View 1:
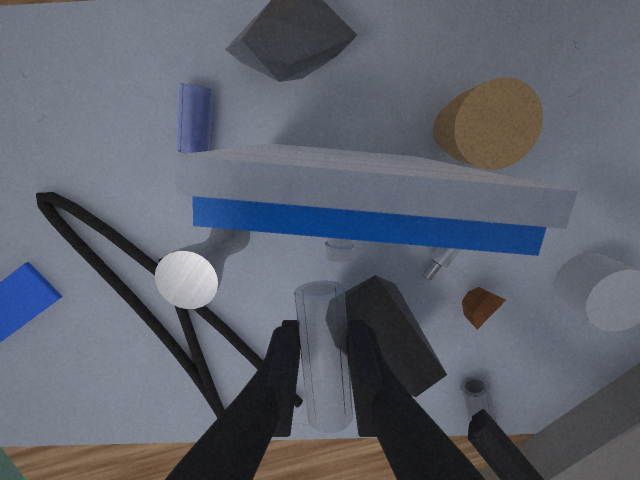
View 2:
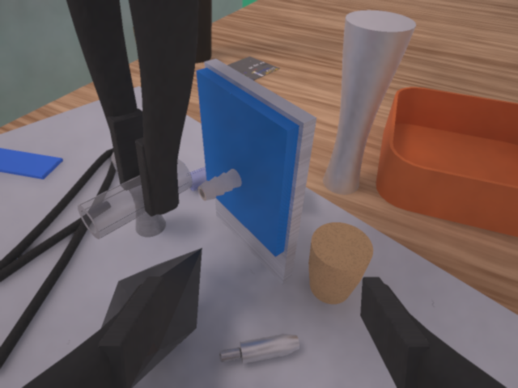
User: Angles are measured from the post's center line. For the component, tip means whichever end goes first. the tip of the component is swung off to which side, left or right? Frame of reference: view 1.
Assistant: left
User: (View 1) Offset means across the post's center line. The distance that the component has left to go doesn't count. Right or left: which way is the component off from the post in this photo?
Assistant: It's off to the left.
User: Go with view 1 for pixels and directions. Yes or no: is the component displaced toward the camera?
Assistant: Yes
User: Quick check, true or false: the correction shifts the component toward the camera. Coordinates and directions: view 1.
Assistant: False
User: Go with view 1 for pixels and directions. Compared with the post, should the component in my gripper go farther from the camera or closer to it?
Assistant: It should go farther from the camera.
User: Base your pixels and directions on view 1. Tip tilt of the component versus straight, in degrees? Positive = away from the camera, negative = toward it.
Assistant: +3°
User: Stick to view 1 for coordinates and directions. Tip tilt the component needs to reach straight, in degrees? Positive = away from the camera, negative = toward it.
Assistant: -3°
